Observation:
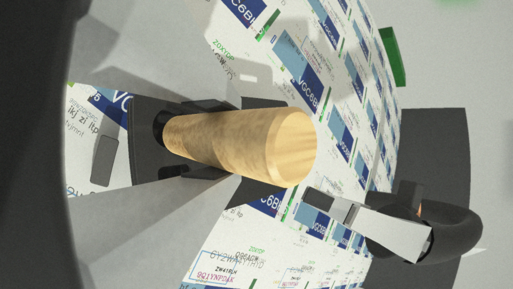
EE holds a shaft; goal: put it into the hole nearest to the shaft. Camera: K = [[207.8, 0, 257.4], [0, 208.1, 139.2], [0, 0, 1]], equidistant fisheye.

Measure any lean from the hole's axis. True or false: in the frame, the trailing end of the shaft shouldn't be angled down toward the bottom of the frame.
True

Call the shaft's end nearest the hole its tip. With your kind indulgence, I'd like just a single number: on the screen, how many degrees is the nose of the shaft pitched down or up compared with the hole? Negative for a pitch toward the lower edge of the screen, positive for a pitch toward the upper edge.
+2.4°

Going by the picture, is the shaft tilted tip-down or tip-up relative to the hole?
tip-up

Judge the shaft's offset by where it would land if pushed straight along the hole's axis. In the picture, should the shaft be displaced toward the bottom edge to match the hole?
No

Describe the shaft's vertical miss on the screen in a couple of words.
Too far down

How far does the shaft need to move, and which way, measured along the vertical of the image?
5.7 mm toward the top

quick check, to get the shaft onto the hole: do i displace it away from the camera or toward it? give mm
toward the camera, 3.8 mm

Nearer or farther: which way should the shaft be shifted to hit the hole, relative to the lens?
Nearer
